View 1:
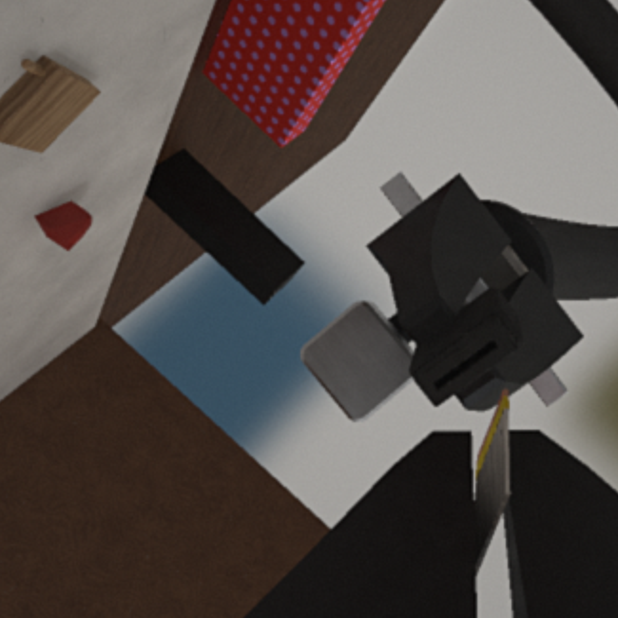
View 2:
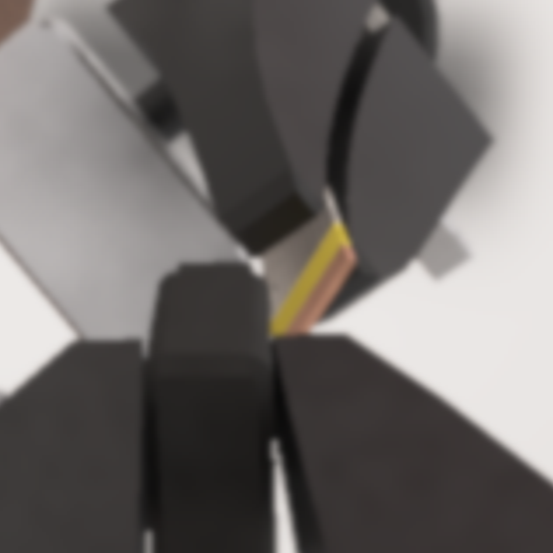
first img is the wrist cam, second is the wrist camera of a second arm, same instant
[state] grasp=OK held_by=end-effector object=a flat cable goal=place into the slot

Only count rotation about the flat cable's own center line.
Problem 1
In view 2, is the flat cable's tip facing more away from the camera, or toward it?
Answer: toward
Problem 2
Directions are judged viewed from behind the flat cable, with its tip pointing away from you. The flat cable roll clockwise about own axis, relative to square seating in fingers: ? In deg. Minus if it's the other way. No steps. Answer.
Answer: 22
